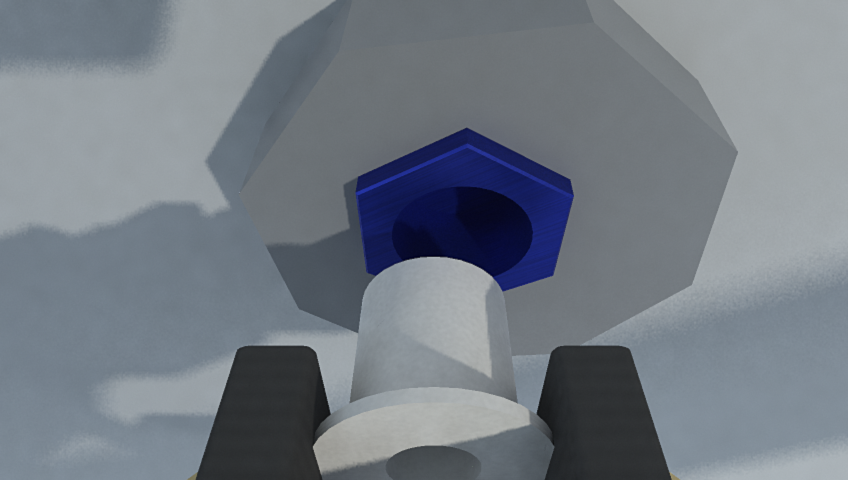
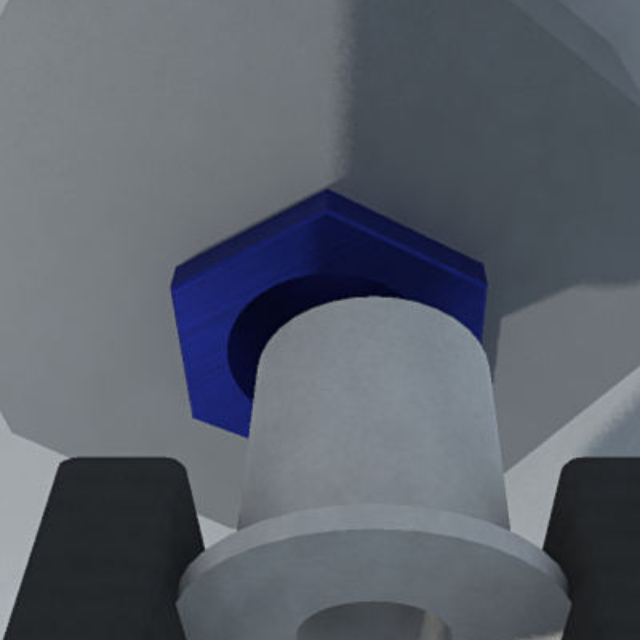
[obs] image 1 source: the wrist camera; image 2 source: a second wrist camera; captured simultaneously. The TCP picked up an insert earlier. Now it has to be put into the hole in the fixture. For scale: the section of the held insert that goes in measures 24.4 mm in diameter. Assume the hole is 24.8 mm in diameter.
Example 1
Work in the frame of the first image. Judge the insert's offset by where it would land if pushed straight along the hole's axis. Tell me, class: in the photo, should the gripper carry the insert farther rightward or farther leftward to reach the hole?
It should carry it farther rightward.
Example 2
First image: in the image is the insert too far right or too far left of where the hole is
too far left
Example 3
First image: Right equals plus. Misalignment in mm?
-4.9 mm
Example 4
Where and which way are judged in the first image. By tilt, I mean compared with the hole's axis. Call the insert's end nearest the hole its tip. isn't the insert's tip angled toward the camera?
no
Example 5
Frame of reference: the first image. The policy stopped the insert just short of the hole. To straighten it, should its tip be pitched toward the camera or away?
Its tip should be pitched toward the camera.
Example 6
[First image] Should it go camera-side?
Yes.
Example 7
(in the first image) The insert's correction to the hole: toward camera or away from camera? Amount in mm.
Toward camera, 5.9 mm.
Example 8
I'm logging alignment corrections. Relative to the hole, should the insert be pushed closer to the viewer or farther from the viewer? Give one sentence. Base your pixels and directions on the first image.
It should be pushed closer to the viewer.
